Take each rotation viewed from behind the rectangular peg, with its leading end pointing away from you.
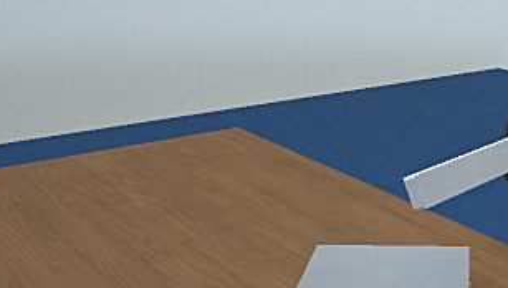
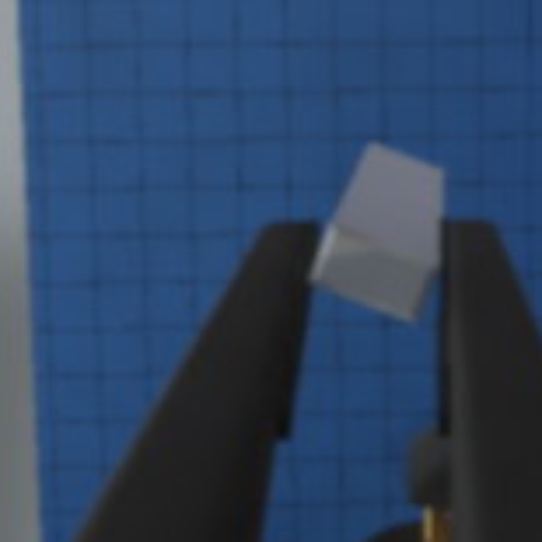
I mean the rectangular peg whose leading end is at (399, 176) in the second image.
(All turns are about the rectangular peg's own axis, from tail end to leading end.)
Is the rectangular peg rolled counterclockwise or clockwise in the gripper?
clockwise
